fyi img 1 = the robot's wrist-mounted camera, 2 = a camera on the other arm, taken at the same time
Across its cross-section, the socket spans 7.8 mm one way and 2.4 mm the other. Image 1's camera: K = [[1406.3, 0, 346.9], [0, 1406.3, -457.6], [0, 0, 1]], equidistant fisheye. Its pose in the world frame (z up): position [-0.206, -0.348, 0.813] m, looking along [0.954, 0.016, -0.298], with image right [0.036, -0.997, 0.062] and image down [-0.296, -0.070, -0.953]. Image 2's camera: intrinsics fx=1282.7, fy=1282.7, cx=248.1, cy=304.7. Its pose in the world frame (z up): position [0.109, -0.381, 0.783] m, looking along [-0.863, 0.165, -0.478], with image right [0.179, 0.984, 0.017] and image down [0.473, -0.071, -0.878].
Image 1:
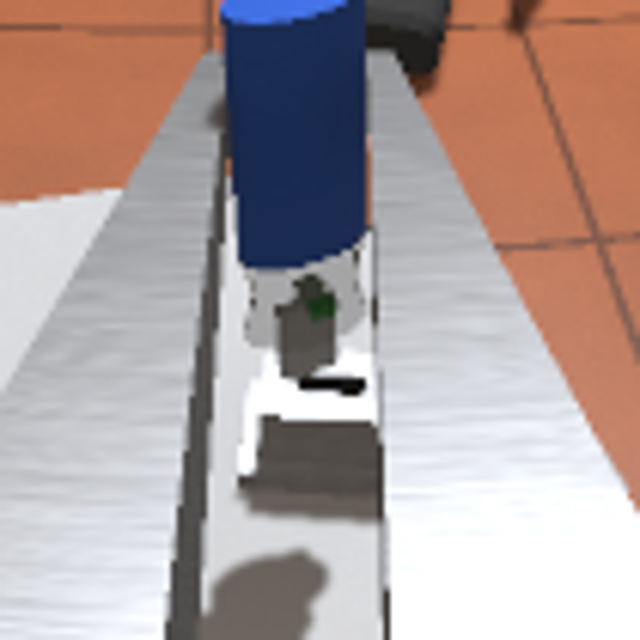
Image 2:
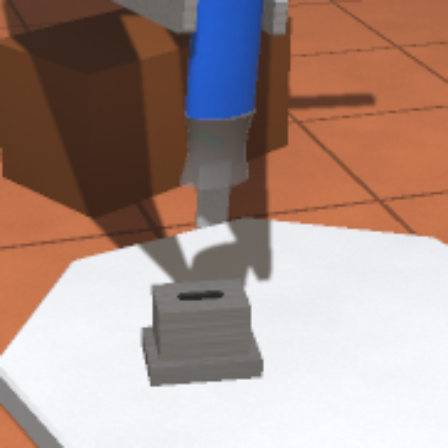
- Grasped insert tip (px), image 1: (308, 369)
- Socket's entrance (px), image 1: (332, 384)
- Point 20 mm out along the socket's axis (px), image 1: (342, 277)
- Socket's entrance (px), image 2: (200, 295)
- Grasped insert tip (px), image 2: (211, 224)
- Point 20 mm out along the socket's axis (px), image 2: (200, 194)
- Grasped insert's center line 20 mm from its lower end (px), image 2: (219, 120)
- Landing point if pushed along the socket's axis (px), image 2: (211, 277)
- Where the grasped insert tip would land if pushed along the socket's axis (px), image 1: (304, 425)
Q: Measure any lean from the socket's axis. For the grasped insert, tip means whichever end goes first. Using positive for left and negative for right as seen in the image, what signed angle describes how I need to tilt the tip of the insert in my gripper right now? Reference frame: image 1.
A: 4°
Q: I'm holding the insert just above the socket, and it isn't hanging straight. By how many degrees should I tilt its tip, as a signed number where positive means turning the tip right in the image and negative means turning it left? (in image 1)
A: -4°
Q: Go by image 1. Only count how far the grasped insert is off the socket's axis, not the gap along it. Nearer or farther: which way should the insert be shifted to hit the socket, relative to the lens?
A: Farther
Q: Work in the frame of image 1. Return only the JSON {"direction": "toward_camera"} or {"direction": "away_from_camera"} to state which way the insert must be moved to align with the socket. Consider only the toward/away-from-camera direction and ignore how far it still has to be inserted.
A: {"direction": "away_from_camera"}
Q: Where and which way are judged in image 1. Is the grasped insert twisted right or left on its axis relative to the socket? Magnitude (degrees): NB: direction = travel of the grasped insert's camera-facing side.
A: Unclear from this view: probably between 24° right and 55° right. A closer look or another angle would help.
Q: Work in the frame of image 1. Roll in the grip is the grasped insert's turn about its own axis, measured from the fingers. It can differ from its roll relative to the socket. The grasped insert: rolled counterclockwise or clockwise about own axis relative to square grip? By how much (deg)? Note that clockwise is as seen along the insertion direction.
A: Unclear from this view: probably between 19° counterclockwise and 51° counterclockwise. A closer look or another angle would help.
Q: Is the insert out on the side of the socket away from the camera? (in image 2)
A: Yes
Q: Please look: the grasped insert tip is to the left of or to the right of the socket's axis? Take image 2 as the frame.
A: Right
